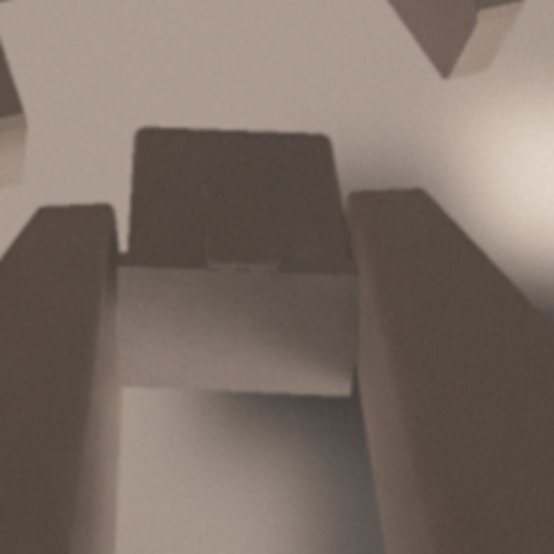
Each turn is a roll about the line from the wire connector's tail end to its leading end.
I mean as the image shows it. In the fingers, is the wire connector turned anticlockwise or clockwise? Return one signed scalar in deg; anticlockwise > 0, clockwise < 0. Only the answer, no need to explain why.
-6

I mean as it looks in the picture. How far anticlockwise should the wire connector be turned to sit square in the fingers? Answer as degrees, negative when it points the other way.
6

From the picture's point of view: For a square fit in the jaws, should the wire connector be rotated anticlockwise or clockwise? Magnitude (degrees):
6° anticlockwise
